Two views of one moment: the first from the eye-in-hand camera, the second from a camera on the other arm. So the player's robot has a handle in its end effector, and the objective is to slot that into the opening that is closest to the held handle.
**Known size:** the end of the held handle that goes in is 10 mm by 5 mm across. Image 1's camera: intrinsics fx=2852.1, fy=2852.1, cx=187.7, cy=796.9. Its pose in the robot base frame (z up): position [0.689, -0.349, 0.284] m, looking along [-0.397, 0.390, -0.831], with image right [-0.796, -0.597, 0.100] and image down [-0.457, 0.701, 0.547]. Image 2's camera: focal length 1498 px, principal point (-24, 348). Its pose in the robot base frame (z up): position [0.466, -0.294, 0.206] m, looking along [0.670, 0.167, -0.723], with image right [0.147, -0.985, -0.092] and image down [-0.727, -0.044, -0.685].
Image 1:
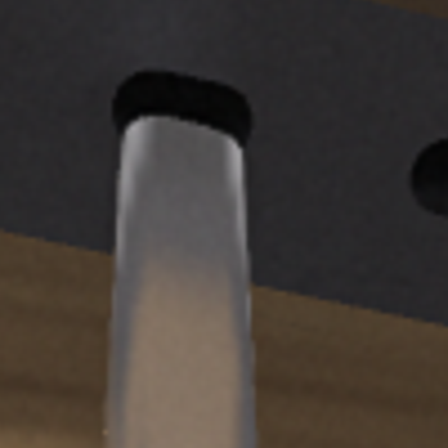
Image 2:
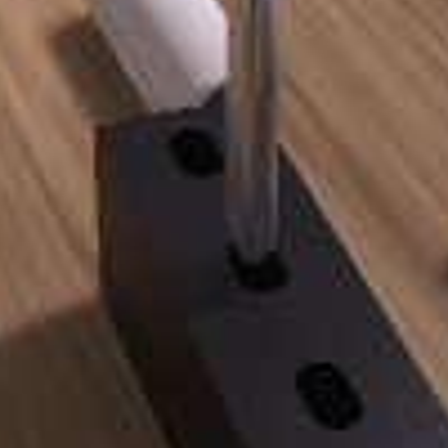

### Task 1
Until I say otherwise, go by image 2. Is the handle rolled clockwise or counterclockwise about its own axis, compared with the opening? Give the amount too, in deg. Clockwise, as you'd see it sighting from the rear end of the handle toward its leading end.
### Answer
Counterclockwise, 1°
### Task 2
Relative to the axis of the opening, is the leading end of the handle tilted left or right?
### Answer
Right
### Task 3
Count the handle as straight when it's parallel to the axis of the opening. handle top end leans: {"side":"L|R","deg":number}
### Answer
{"side":"L","deg":2}
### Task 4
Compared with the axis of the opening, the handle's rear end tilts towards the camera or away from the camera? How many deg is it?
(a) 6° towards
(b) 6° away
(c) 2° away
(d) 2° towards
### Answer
b
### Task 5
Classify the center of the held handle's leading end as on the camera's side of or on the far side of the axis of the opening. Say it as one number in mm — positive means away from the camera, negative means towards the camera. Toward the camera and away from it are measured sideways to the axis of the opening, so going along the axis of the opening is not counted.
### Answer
-0.4
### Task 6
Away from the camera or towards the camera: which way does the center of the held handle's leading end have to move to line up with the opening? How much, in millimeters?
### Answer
Away, 0.4 mm
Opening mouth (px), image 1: (182, 116)
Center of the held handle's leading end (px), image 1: (182, 138)
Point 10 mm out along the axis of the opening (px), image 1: (194, 160)
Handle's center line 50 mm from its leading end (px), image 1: (180, 381)
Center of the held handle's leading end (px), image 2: (250, 251)
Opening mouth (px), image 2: (256, 264)
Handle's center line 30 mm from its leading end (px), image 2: (252, 62)
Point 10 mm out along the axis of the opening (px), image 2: (259, 210)
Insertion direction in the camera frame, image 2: [0.09, 0.68, 0.72]
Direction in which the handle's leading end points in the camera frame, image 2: [0.11, 0.76, 0.65]
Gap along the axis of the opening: 2.6 mm
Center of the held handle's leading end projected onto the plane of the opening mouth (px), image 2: (250, 265)
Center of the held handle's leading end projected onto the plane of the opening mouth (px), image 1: (179, 127)
